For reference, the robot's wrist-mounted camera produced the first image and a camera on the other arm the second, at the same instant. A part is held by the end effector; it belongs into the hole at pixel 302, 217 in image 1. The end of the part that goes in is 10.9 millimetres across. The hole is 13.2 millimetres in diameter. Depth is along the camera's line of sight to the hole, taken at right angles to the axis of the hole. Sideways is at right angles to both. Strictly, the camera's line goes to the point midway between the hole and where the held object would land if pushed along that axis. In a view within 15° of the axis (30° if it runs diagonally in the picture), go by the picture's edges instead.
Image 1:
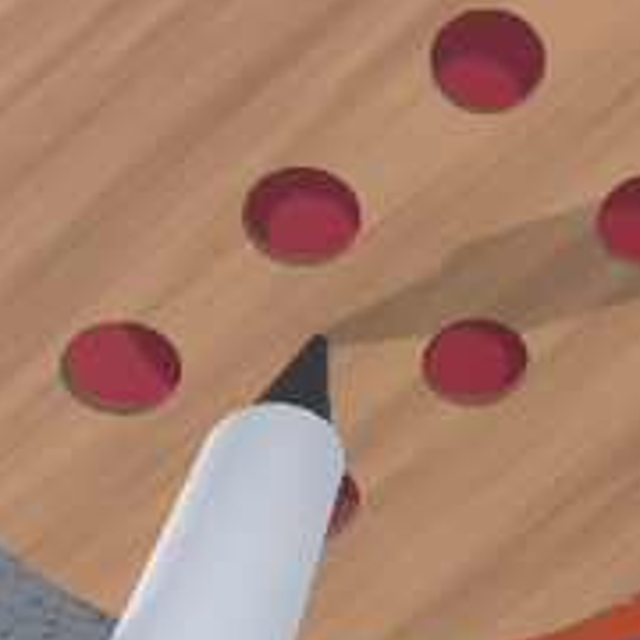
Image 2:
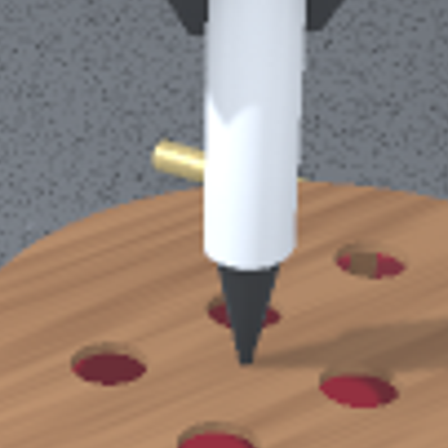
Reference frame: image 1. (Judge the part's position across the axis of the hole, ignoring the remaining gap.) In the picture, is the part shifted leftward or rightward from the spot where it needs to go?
It's shifted rightward.
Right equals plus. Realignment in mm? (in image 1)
-6.4 mm
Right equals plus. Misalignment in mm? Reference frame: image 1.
6.4 mm
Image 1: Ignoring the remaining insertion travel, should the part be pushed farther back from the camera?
No.
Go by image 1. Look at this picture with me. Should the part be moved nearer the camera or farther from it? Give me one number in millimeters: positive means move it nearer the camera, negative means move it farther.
+15.7 mm
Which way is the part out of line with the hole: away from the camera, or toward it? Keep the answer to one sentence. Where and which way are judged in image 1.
It is out of line away from the camera.
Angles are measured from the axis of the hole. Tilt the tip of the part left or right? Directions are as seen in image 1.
Left
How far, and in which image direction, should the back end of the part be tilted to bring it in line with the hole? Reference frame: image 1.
2° to the right
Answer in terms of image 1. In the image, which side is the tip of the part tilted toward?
Right
